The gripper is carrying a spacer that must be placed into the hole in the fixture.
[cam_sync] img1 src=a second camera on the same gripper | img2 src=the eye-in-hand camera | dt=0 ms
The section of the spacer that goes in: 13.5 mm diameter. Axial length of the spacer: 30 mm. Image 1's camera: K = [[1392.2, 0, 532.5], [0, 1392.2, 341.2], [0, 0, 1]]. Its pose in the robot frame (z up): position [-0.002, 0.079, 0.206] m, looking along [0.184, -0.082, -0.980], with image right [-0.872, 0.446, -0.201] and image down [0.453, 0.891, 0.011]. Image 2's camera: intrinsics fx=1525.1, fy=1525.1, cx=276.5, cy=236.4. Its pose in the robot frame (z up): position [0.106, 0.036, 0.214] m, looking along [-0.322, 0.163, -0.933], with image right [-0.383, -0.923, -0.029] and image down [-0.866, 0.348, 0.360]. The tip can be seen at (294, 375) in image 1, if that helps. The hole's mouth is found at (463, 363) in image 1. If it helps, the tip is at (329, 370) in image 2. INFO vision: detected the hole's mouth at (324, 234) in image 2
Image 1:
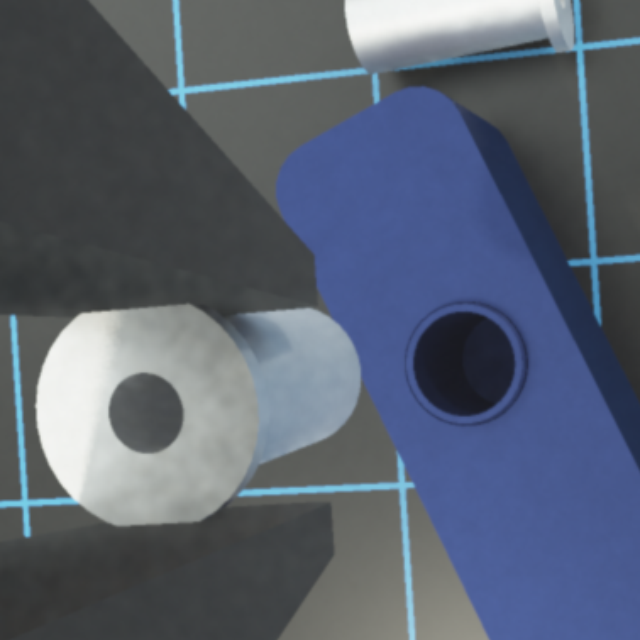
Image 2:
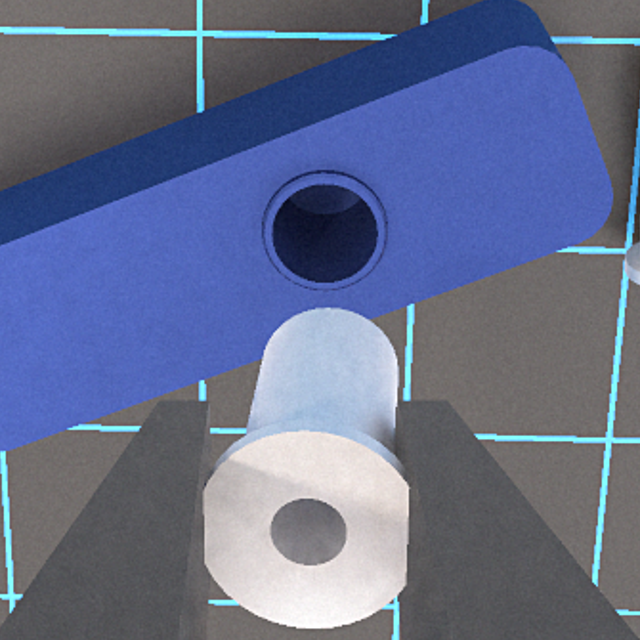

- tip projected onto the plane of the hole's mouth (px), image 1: (431, 362)
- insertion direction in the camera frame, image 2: [0.03, -0.36, 0.93]

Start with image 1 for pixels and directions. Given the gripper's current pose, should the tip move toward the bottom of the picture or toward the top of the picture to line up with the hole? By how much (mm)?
0.5 mm down

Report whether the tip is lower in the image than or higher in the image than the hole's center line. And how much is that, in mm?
0.5 mm higher
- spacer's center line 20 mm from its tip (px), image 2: (316, 470)

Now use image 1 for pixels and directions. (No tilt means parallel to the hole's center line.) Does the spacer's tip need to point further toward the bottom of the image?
Yes

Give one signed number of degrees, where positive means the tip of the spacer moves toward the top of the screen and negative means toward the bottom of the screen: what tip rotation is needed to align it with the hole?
-3
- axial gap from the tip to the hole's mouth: 48.7 mm
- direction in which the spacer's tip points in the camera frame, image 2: [0.09, -0.35, 0.93]

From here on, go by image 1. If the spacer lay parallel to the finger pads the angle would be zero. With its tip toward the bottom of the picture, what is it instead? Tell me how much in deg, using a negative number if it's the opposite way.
-5
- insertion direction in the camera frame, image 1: [0.20, -0.01, 0.98]
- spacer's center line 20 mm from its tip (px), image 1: (203, 398)
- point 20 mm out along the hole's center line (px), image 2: (324, 295)
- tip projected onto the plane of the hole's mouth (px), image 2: (328, 203)
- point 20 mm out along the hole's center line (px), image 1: (420, 368)
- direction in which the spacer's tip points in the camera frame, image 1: [0.21, -0.07, 0.98]

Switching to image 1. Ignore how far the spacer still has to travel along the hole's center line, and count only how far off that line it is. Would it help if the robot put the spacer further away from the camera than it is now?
No

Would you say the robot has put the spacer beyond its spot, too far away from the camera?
Yes

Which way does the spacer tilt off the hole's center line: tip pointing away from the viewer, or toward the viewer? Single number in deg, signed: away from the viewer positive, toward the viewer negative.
-1
